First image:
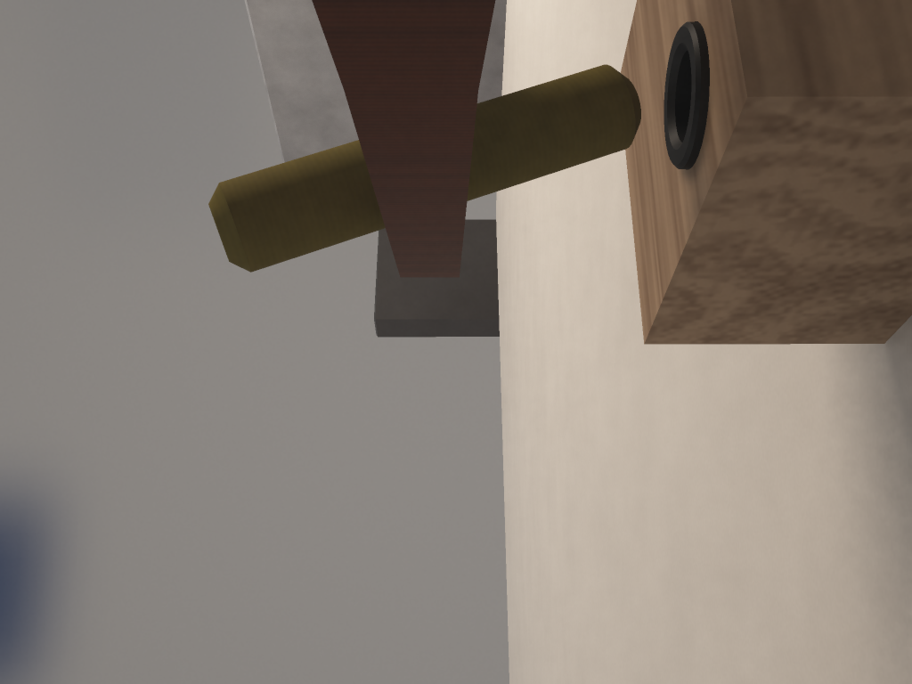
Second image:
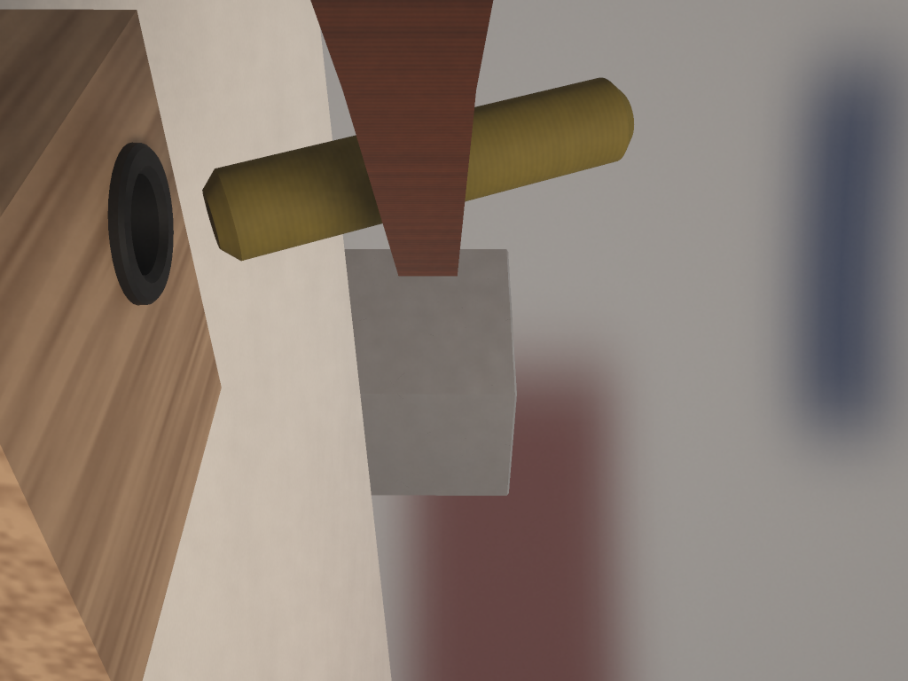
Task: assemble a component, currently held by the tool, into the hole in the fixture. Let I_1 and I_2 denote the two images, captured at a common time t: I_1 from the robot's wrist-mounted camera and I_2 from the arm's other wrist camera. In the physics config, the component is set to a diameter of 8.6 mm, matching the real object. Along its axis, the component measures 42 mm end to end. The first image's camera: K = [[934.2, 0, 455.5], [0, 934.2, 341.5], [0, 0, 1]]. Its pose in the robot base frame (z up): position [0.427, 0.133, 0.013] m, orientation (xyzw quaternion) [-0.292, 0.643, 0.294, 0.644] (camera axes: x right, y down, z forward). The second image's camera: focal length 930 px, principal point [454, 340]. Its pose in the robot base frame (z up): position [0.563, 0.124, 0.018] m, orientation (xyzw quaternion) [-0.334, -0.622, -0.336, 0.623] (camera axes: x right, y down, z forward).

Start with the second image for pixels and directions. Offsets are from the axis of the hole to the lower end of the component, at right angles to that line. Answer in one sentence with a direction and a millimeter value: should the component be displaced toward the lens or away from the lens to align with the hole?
It should be displaced 0.7 mm toward the lens.
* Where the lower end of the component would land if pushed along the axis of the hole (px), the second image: [153, 219]
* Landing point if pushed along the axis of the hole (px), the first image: [679, 103]
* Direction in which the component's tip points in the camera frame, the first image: [0.92, -0.33, 0.20]
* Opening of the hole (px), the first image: [678, 96]
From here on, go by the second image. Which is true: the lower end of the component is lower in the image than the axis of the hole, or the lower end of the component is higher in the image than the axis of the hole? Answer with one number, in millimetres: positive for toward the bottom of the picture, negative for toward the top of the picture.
-0.5
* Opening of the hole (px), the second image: [151, 224]
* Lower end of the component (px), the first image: [627, 103]
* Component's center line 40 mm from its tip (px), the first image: [244, 225]
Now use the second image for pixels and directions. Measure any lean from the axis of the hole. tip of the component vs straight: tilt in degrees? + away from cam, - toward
-18°
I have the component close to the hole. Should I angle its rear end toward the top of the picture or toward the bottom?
Bottom
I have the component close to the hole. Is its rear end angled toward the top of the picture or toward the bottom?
Top
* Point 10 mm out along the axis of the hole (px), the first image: [579, 97]
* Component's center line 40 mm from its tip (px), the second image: [599, 122]
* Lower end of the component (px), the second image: [211, 219]
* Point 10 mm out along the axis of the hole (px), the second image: [262, 225]
